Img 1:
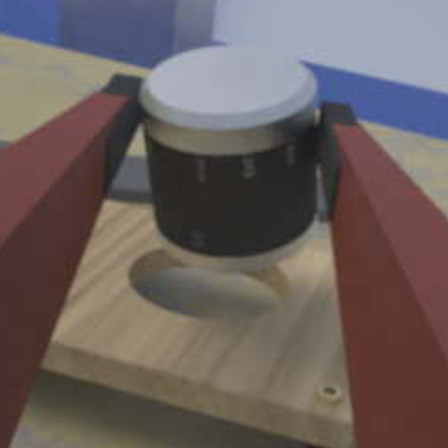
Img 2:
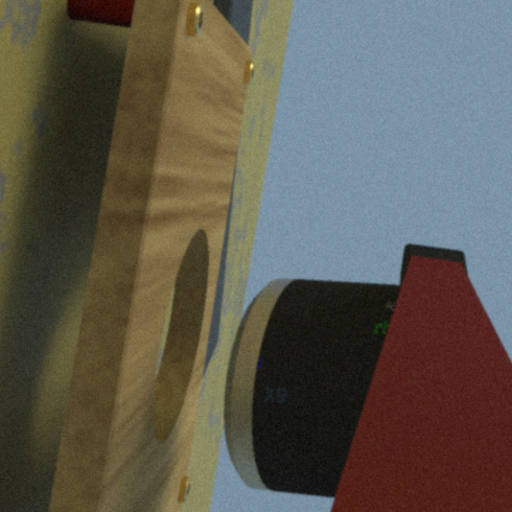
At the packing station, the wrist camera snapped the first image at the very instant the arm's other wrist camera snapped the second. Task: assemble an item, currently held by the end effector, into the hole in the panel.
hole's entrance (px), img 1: [210, 278]
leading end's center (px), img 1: [237, 228]
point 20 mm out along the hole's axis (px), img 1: [220, 196]
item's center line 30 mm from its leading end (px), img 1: [229, 105]
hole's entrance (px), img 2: [183, 333]
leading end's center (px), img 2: [260, 378]
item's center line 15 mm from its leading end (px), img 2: [344, 385]
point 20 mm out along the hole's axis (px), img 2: [297, 346]
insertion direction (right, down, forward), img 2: [-0.99, -0.14, -0.06]
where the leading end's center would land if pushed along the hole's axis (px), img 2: [175, 368]
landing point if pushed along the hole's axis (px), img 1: [229, 289]
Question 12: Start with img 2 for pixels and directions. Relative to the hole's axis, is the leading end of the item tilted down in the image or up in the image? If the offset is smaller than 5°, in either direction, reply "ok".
ok
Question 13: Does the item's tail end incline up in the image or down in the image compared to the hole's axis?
up
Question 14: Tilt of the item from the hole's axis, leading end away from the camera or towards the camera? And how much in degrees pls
away, 15.6°
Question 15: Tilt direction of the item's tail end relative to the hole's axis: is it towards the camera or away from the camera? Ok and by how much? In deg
towards, 15.6°
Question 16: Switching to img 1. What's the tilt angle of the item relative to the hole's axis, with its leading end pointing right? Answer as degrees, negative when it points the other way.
9.4
